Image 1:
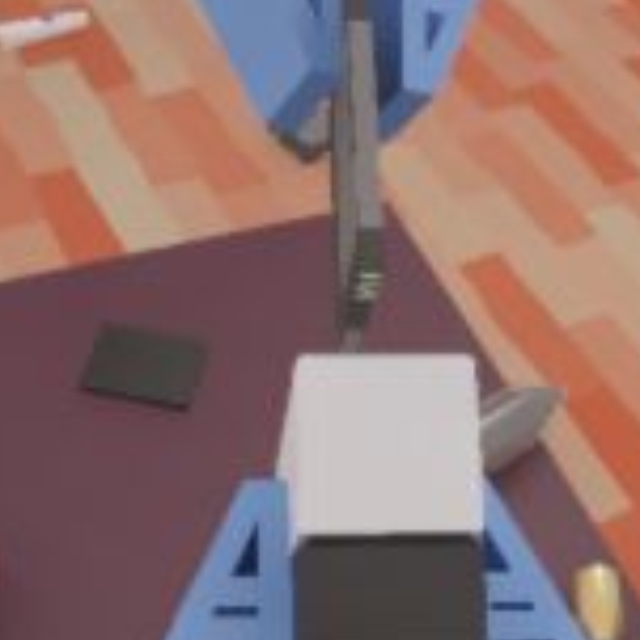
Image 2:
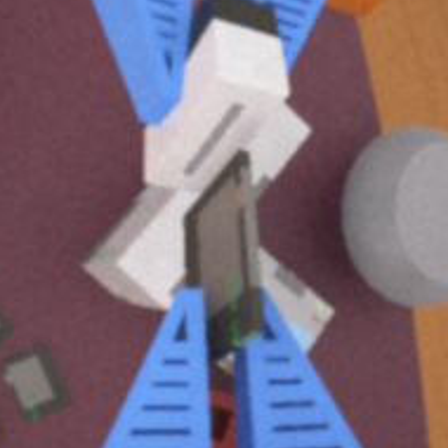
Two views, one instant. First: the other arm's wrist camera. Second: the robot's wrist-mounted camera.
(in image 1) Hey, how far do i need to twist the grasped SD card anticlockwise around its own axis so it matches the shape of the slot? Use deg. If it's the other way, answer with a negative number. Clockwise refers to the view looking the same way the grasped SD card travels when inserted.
0.0
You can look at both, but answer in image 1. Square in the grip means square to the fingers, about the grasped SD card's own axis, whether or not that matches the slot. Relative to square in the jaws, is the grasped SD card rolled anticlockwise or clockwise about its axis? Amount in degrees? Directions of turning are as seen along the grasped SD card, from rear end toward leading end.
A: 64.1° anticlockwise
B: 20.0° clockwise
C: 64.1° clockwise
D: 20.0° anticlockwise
B
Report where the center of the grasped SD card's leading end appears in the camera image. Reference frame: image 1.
(358, 316)
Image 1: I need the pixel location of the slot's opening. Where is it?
(361, 414)
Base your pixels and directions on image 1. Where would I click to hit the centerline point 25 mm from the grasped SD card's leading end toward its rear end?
(348, 86)
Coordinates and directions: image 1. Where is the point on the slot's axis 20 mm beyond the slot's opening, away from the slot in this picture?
(353, 215)
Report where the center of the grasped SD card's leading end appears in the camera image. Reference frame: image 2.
(213, 185)
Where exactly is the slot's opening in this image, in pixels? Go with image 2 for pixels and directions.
(211, 143)
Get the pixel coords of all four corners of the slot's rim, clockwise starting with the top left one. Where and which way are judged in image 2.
(233, 103), (246, 106), (191, 177), (180, 174)
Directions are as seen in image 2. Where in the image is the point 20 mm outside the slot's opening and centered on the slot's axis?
(217, 236)
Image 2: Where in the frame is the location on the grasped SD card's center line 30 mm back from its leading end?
(222, 343)
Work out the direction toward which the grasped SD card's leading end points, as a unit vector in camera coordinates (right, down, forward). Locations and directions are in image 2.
[-0.01, -0.85, 0.53]
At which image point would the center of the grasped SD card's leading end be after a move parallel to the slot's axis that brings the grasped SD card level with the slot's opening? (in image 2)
(211, 142)
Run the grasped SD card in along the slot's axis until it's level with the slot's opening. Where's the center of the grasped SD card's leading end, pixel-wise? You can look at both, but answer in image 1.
(362, 414)
